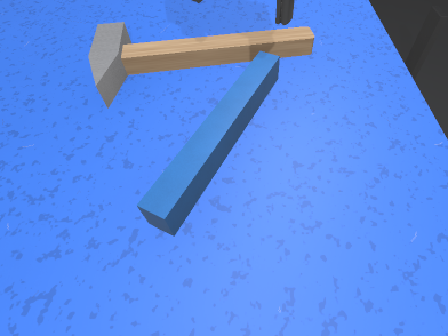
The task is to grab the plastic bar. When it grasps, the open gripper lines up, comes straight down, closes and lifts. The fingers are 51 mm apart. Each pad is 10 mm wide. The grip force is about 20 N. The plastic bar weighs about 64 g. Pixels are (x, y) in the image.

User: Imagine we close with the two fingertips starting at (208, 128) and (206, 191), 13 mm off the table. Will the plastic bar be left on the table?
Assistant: Yes
